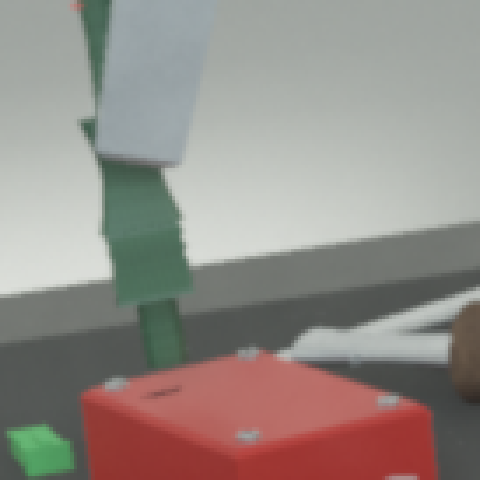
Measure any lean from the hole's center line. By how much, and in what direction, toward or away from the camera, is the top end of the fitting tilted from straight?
4° away from the camera
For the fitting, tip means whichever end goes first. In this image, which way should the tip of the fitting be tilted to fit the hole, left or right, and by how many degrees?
Left, 4 degrees
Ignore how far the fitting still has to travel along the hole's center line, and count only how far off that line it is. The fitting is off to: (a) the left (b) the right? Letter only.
b
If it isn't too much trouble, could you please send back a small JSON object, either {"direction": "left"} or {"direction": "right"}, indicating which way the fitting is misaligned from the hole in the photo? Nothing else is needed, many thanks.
{"direction": "right"}
